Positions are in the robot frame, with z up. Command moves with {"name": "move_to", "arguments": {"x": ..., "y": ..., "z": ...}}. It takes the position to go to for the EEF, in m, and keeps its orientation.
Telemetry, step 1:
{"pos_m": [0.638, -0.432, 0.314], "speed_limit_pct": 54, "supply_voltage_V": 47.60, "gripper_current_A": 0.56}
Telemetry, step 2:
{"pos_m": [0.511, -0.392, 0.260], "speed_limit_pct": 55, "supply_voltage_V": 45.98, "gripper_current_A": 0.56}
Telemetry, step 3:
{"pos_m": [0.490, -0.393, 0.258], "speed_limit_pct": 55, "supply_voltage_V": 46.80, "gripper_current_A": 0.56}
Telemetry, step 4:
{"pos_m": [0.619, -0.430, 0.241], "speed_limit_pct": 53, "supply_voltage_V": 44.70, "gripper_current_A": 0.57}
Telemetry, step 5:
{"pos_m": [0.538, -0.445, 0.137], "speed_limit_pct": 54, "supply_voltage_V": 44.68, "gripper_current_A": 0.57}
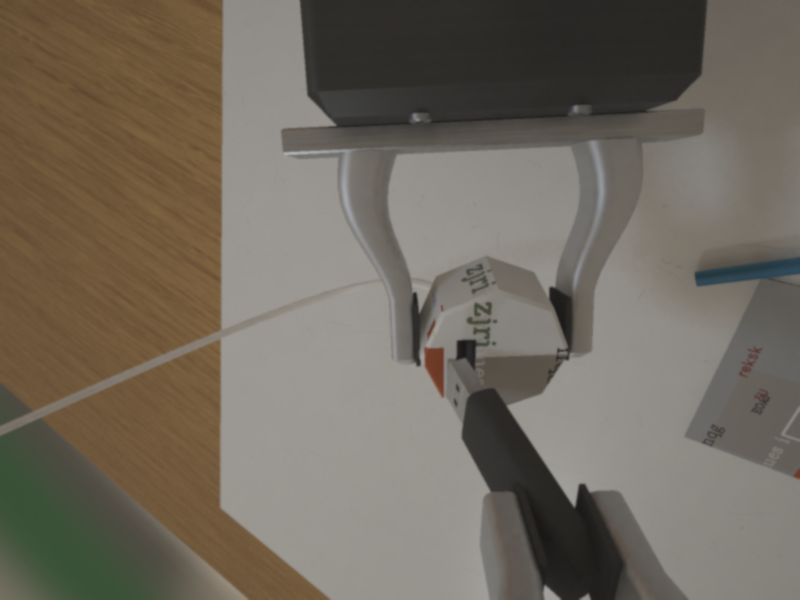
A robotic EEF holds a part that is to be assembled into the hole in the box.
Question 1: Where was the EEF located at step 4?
[0.619, -0.430, 0.241]
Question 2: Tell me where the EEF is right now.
[0.538, -0.445, 0.137]
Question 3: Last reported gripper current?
0.57 A
